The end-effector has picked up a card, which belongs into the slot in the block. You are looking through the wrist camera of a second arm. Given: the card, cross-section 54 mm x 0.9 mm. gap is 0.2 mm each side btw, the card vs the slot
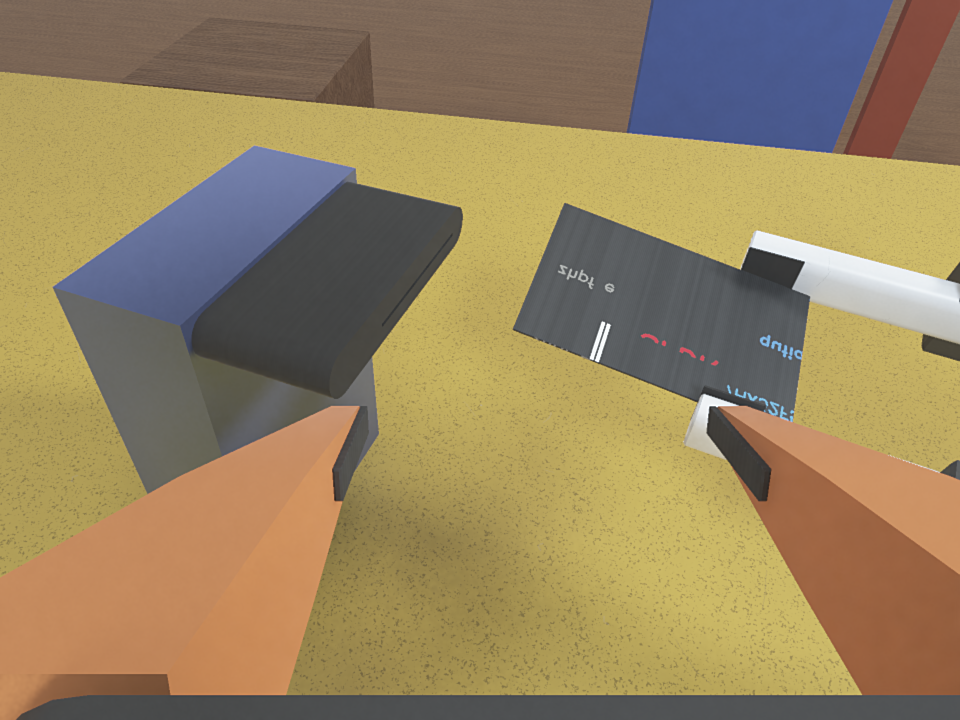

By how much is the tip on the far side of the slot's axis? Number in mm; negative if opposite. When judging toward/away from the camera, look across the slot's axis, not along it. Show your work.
Tip at [539, 262], slot at [420, 276]
Gap along the axis ≈ 35.9 mm
Pushed straight in, it lands at [434, 236]
Its miss has a component of 5.0 px to the far side
Scale that way ≈ 1.06 px/mm
Offset = 5.0 / 1.06 = 4.7 mm
Final answer: 4.7
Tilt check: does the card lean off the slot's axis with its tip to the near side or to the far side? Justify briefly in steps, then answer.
If it were straight, the card would be seen about 79° from end-on
It's seen about 89° from end-on
Its back end leans 89 - 79 = 10° to the far side, so its tip points to the near side
Final answer: near side
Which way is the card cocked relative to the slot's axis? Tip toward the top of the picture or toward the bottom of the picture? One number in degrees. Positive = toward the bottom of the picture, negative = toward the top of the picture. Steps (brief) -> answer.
Tip at [539, 262]
50 mm back along its center line: [690, 320]
If it were straight, that would be at [700, 301]
The difference has a component of 20.6 px toward the bottom of the picture
At about 3.33 px/mm, that's 20.6 / 3.33 = 6.2 mm
Its back end leans asin(6.2 / 50) = 7° that way, so its tip points toward the top of the picture
Final answer: -7
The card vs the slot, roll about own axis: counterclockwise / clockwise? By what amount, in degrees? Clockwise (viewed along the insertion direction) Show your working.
Across its tip, its midline runs from [514, 325] to [562, 206]
Matched to the slot, that would run from [519, 310] to [557, 221]
So it's rolled about 15° counterclockwise
Final answer: 15 deg counterclockwise
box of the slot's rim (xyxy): [383, 234, 451, 325]
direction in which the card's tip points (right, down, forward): [-0.93, -0.37, 0.05]
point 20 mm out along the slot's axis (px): [478, 291]
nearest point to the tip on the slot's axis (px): [526, 303]
